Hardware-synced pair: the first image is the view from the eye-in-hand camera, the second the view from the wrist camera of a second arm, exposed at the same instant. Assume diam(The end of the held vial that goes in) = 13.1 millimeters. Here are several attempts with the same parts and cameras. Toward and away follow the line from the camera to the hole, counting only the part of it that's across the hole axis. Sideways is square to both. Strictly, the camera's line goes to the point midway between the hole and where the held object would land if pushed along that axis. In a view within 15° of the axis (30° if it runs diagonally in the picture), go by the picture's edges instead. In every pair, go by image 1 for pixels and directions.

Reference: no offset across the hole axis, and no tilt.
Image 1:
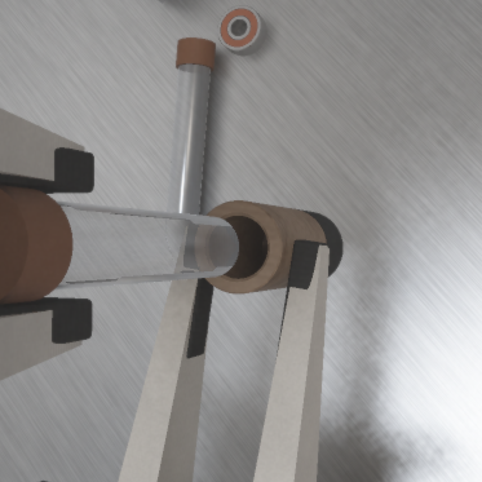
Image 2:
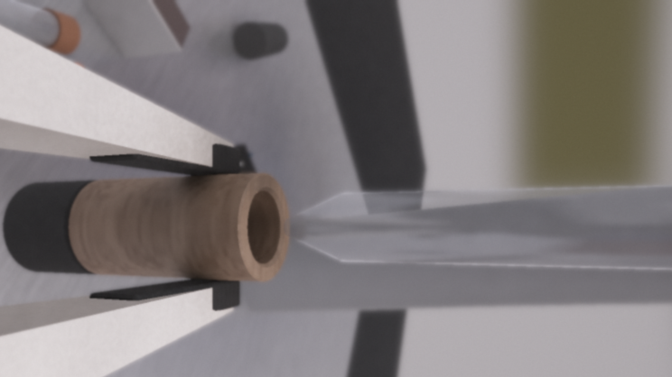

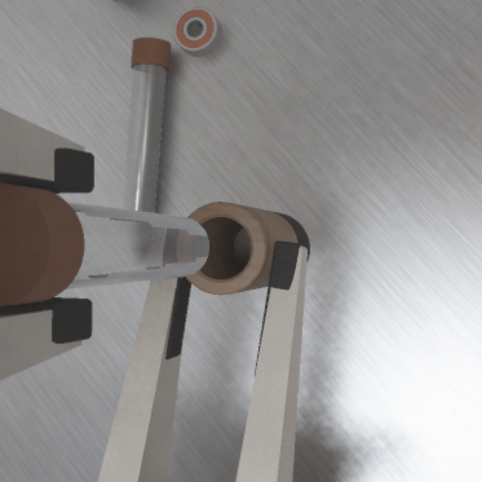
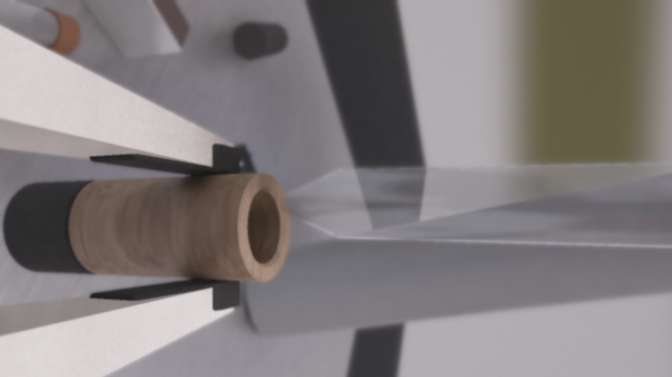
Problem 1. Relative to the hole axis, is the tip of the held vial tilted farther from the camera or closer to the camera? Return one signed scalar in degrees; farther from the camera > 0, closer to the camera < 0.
1.1
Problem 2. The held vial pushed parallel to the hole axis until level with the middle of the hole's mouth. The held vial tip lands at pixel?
[200, 247]

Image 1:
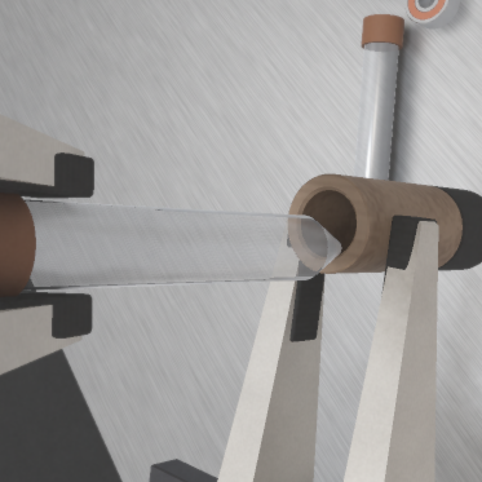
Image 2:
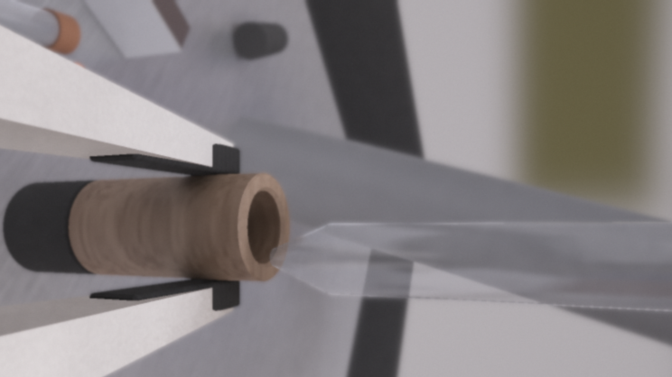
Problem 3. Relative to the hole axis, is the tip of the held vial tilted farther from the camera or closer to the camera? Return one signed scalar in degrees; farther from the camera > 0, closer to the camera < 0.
0.0
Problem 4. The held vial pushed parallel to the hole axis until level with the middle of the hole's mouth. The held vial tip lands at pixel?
[345, 248]

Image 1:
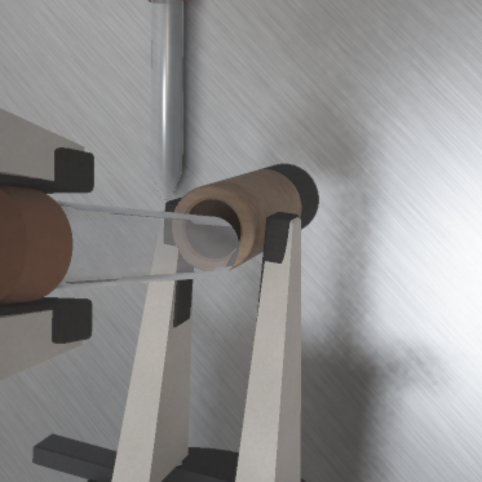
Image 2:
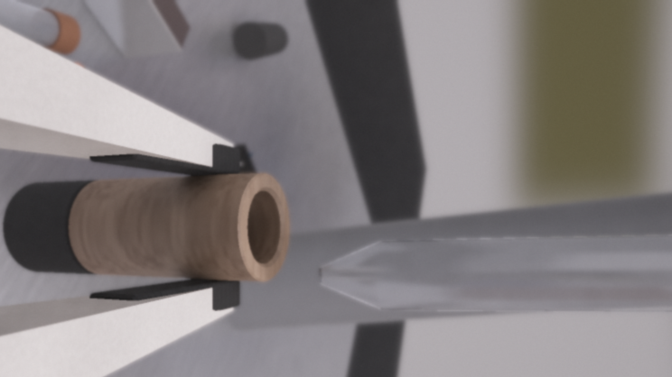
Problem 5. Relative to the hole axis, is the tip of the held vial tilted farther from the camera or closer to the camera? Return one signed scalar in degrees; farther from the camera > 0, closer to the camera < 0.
4.3
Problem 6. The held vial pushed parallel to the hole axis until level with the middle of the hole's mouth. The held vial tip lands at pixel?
[247, 238]

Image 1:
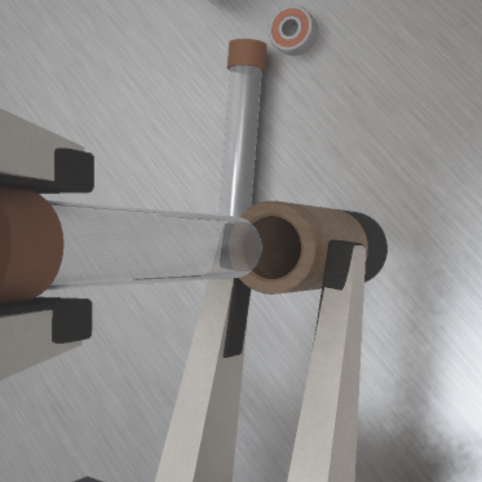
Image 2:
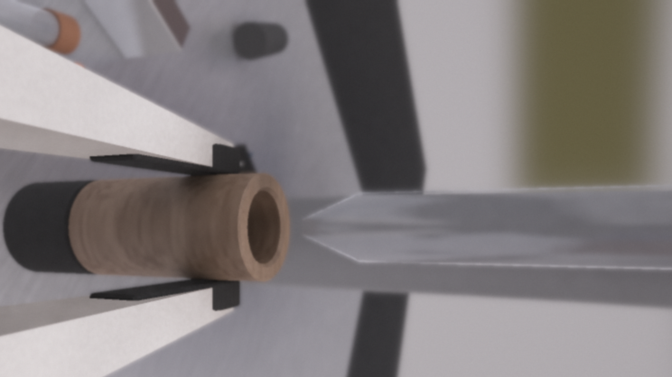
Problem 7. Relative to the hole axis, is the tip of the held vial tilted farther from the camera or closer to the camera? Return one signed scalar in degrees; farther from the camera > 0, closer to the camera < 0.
0.0
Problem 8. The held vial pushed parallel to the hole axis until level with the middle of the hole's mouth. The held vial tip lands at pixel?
[270, 247]

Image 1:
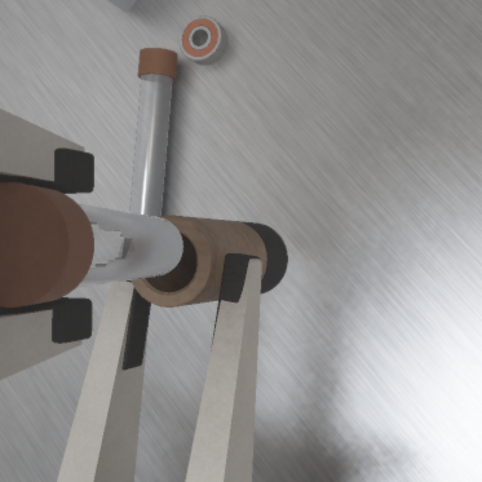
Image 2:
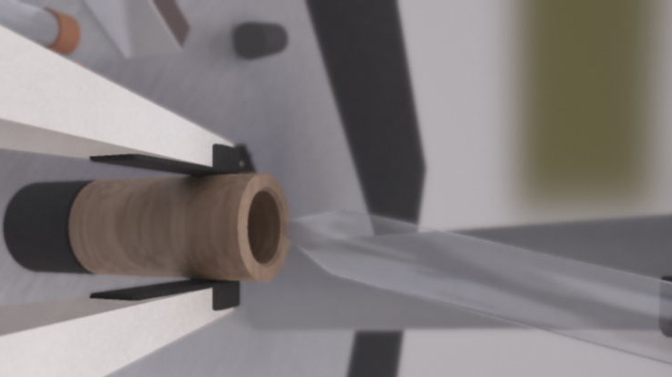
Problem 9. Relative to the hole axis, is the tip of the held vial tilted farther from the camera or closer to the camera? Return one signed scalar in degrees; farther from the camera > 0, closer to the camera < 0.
12.9
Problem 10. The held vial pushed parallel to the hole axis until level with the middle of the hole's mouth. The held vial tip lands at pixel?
[170, 246]
